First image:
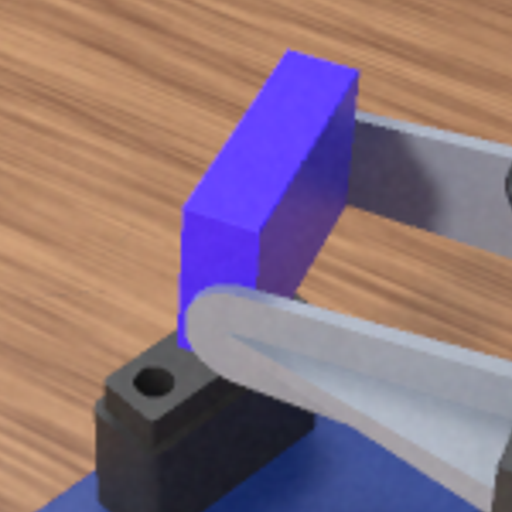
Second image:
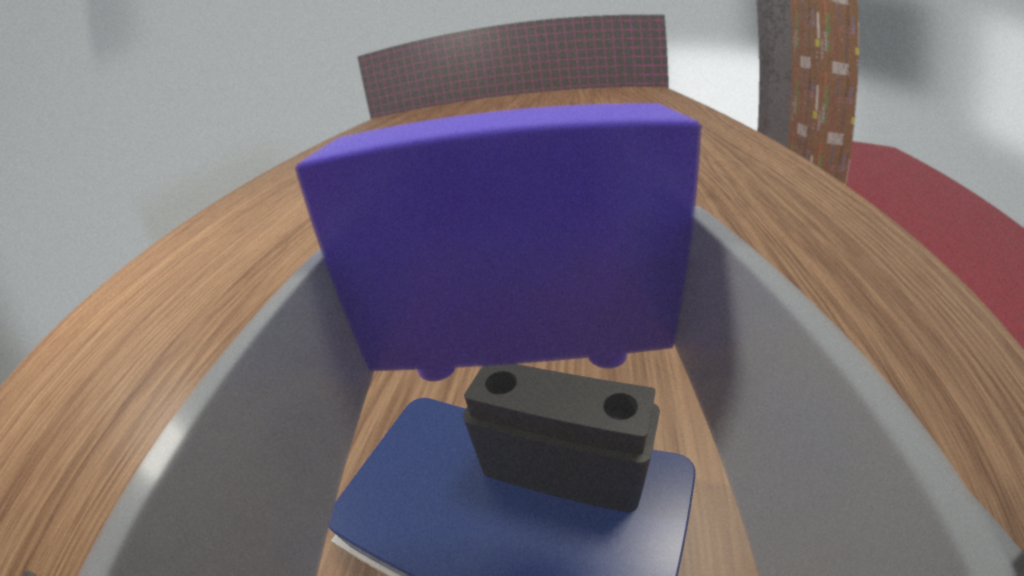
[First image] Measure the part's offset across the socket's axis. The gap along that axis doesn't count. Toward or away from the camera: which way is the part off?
Toward the camera
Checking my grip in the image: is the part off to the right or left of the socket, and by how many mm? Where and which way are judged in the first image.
Right, 9.8 mm
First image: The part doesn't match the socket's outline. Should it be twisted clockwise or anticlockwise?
clockwise
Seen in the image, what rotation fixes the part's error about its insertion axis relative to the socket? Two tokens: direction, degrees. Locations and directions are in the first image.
clockwise 23
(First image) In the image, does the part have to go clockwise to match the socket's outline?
Yes.
